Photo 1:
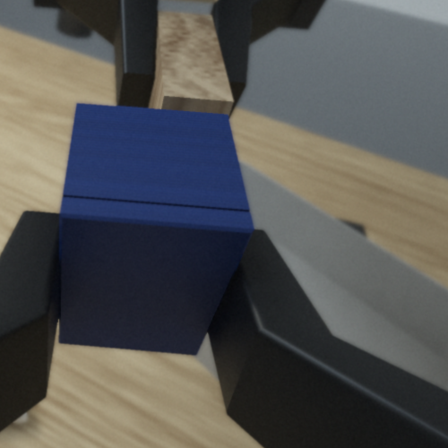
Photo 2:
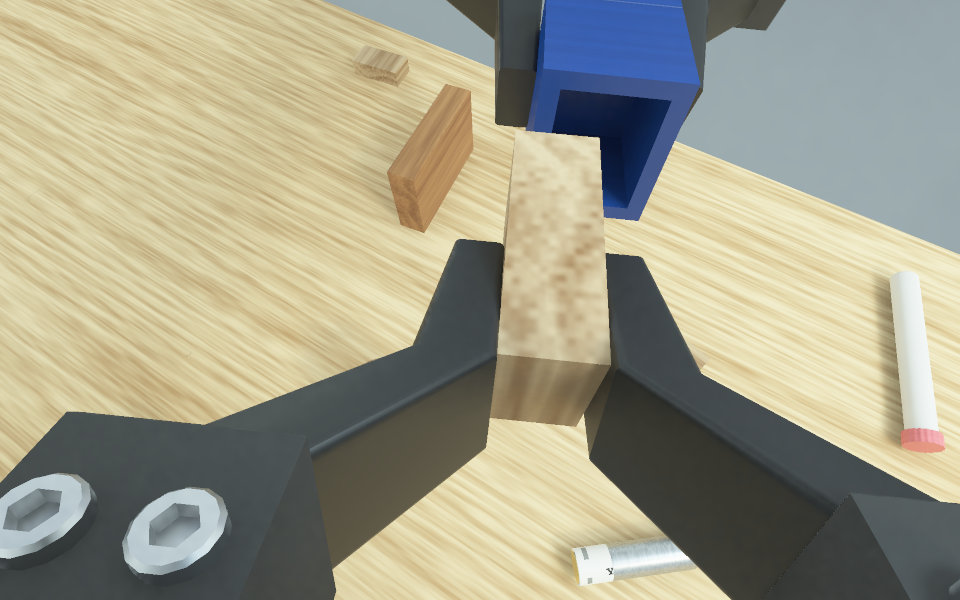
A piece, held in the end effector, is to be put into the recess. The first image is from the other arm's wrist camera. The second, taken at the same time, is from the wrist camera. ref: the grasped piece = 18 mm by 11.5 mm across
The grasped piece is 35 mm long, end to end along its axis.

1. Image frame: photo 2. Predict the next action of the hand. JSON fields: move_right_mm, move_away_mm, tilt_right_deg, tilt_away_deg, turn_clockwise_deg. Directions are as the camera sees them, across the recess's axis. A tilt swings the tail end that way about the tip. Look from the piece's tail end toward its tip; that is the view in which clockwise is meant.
{"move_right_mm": 7.8, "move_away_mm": 3.8, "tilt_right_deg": 0, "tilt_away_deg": 0, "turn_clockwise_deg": 1}

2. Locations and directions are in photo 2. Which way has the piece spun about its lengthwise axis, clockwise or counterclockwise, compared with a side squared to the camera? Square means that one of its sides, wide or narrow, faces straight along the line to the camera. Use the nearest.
Clockwise
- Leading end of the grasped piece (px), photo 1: (186, 144)
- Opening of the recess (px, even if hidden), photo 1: (138, 184)
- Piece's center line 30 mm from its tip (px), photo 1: (177, 63)
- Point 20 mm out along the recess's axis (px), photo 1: (138, 118)
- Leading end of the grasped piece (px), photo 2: (547, 182)
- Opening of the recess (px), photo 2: (597, 155)
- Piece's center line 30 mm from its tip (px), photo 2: (542, 359)
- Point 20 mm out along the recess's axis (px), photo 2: (601, 250)
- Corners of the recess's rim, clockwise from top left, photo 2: (560, 89), (671, 100), (627, 208), (538, 199)
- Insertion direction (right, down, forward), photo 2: [0.09, -0.83, 0.55]
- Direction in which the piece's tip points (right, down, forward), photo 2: [0.09, -0.83, 0.55]
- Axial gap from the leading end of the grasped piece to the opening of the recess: 10 mm
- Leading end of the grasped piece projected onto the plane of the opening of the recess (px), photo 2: (548, 139)
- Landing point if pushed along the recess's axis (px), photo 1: (190, 178)

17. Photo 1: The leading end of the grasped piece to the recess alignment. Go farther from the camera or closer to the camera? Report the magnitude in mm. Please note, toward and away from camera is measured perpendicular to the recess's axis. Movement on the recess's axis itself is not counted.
0 mm

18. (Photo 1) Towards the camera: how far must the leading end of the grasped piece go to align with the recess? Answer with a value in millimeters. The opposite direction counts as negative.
0
